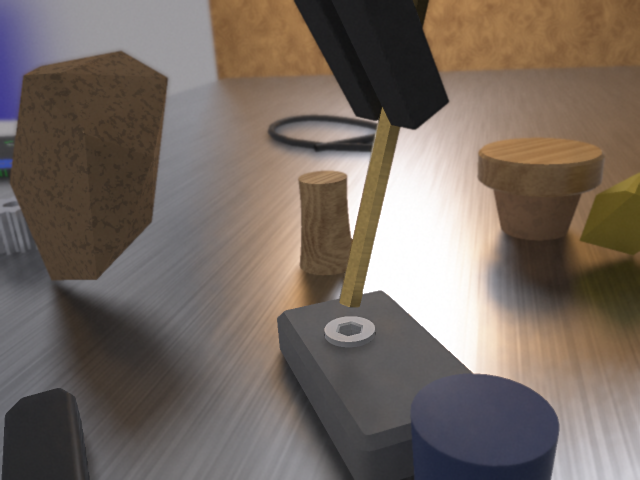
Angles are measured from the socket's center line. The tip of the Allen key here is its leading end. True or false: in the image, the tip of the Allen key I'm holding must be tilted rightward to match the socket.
True

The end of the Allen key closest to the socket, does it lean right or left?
It leans left.

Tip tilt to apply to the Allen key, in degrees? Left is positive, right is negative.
-15°

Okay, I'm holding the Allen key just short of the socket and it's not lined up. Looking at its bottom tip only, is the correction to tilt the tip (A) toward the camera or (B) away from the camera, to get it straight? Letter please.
B

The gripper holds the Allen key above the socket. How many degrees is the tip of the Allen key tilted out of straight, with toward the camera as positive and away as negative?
+10°
